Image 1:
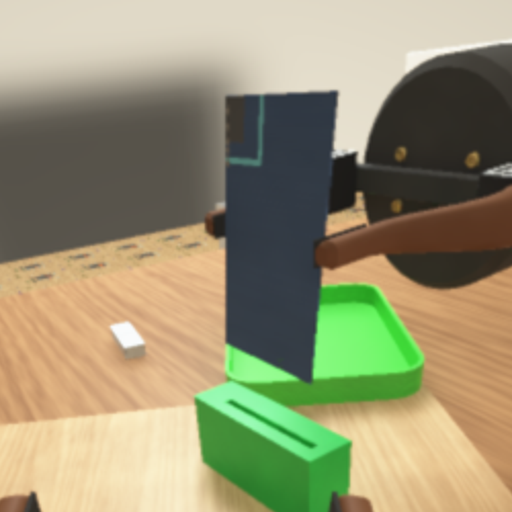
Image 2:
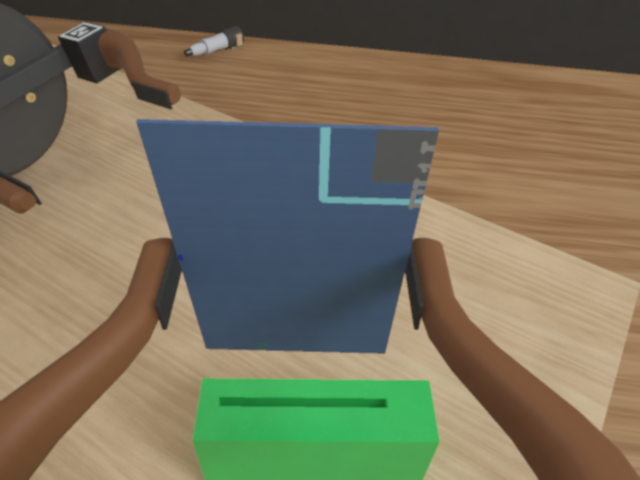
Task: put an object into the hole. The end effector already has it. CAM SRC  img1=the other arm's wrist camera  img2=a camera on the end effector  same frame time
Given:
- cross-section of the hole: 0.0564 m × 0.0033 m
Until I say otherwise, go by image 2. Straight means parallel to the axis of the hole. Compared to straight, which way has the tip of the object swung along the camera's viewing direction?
Away from the camera
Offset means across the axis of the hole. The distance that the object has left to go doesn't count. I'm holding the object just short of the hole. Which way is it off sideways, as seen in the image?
Left.
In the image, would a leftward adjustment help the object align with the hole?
No
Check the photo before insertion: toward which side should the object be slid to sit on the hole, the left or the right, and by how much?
The right, 2.5 mm
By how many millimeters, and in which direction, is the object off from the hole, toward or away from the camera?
2.1 mm away from the camera
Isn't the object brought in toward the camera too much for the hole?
No
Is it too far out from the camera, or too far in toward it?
Too far out from the camera, 2.1 mm.
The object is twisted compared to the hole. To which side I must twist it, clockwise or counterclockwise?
Counterclockwise
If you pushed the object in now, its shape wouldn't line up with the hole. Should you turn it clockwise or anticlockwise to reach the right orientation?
Turn it anticlockwise.
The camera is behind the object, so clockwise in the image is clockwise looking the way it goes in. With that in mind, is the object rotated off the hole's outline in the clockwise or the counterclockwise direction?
It's rotated off in the clockwise direction.
